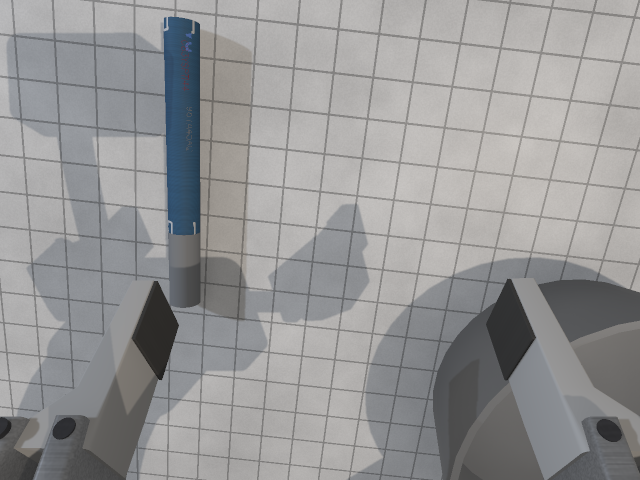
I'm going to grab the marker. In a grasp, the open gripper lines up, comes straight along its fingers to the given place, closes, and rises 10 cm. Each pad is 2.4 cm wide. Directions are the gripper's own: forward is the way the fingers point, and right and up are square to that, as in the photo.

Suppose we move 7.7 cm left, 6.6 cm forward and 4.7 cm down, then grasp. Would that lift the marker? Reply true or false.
true

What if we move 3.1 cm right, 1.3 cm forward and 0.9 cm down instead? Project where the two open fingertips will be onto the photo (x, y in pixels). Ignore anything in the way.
(271, 288) and (564, 286)

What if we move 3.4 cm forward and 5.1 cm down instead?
(220, 308) and (442, 307)

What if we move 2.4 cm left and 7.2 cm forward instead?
(162, 173) and (393, 170)

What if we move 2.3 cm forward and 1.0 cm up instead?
(180, 231) and (483, 228)

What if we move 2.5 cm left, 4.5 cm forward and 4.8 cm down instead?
(171, 287) and (385, 286)

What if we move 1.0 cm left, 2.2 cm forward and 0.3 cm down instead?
(160, 260) and (446, 258)

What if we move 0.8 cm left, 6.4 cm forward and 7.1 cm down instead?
(223, 286) and (409, 285)
